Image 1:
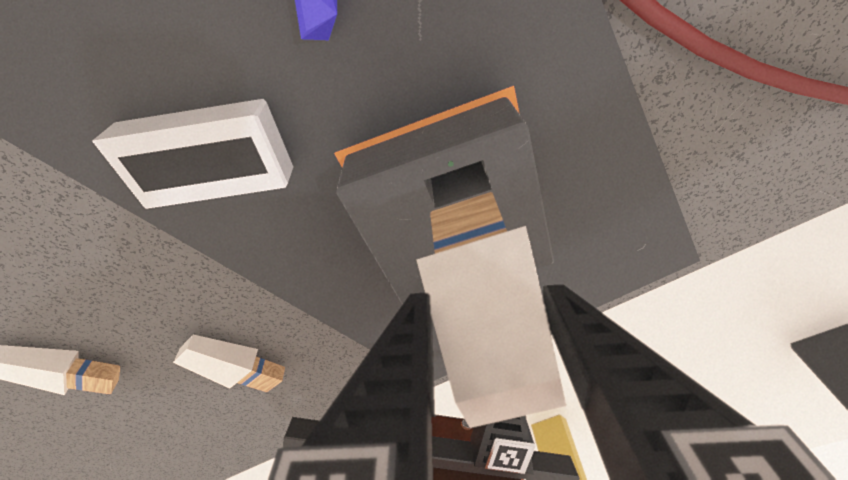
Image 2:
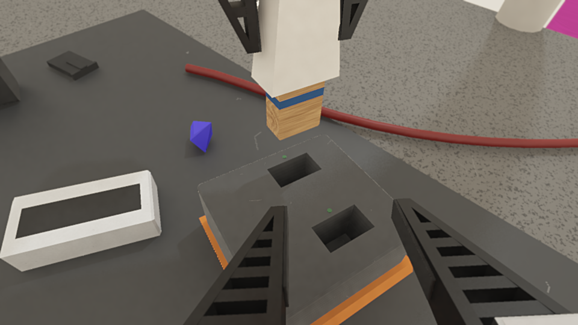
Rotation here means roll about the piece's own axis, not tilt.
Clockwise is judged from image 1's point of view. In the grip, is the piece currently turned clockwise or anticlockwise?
Anticlockwise
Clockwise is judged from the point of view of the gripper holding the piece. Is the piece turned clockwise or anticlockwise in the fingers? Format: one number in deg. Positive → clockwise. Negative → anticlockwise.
-16
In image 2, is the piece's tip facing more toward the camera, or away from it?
Away
